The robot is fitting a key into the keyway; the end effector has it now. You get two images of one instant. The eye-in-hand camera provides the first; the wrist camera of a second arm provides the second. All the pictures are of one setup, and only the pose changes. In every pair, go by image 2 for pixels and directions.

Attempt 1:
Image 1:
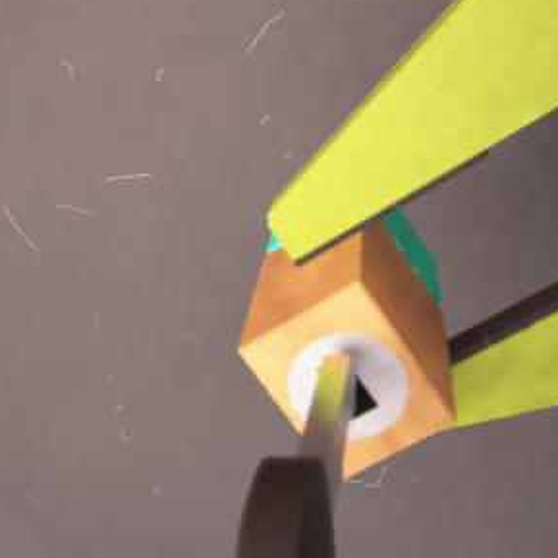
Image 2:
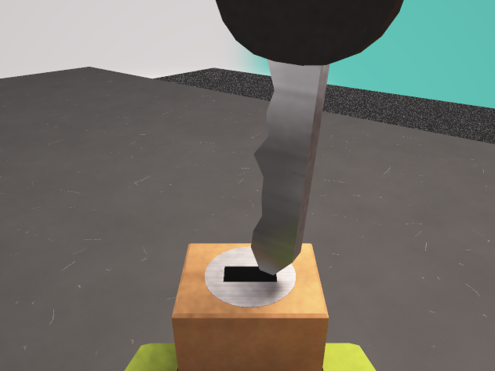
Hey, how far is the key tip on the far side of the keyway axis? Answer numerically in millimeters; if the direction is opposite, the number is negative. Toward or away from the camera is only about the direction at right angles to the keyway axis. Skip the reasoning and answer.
-1.1
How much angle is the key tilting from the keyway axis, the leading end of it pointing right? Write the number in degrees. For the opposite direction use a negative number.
-4
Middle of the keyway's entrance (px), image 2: x=250, y=274

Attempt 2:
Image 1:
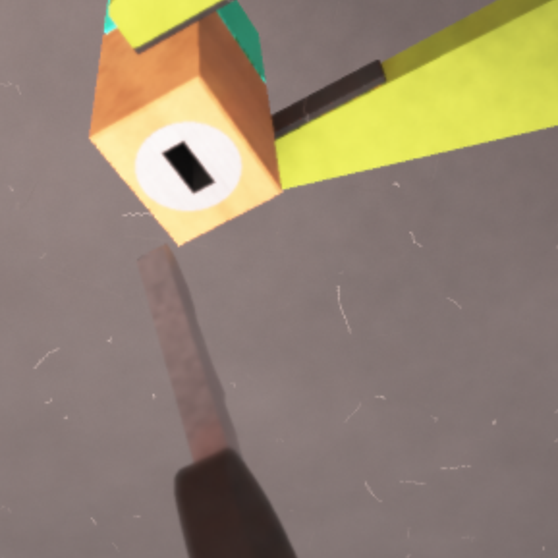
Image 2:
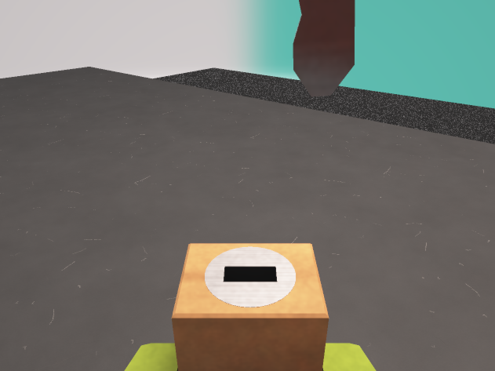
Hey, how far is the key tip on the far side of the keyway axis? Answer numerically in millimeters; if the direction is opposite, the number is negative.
-0.5
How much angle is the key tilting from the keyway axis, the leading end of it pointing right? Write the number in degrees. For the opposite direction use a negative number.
8
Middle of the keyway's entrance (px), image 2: x=250, y=274

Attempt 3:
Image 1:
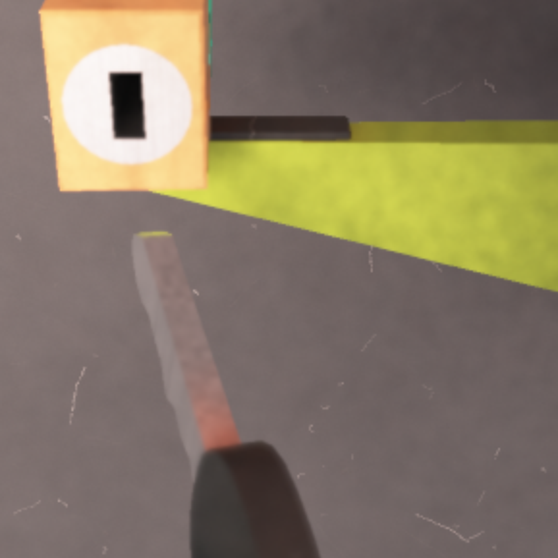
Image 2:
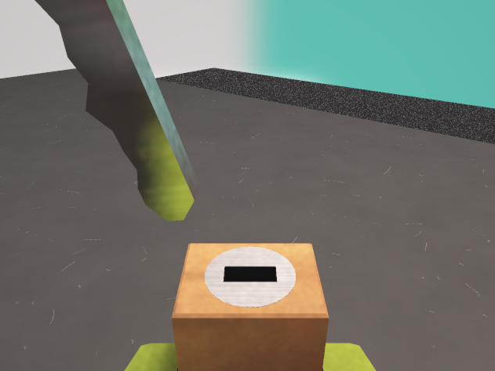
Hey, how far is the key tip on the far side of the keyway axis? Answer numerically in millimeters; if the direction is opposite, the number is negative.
-1.3
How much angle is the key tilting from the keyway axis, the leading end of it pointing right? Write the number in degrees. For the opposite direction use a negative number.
14
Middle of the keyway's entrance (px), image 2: x=250, y=274

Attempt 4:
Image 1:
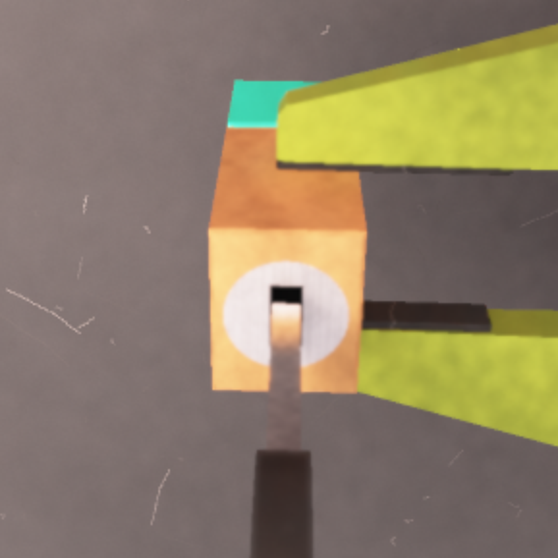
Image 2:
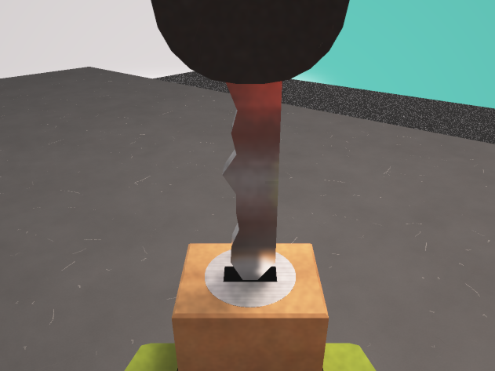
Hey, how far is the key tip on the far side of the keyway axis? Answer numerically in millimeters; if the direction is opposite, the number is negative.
0.0
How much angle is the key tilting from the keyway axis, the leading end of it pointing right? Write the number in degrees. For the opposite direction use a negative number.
0
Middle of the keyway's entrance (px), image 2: x=250, y=274

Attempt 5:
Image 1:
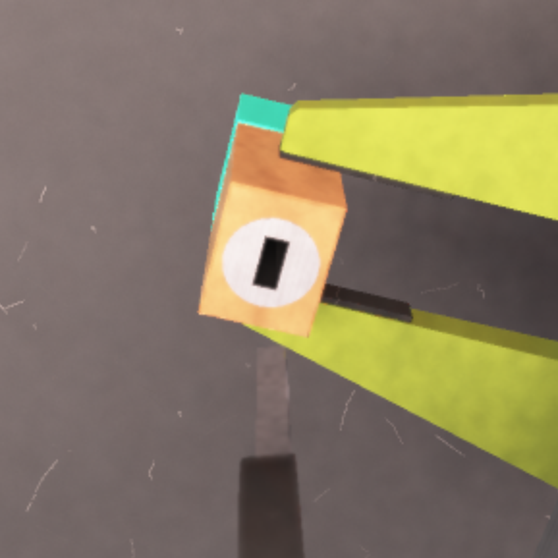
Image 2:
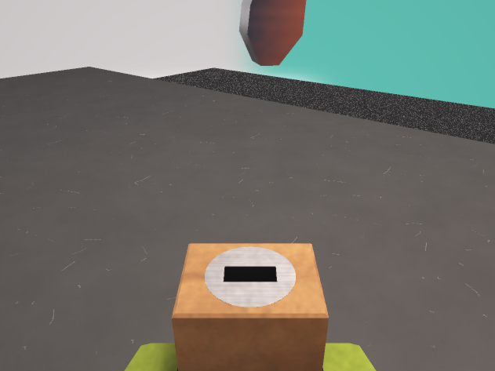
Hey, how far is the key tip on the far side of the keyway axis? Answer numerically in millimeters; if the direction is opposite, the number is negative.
0.1
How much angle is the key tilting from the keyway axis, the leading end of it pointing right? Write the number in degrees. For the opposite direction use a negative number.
-3
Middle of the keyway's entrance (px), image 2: x=250, y=274
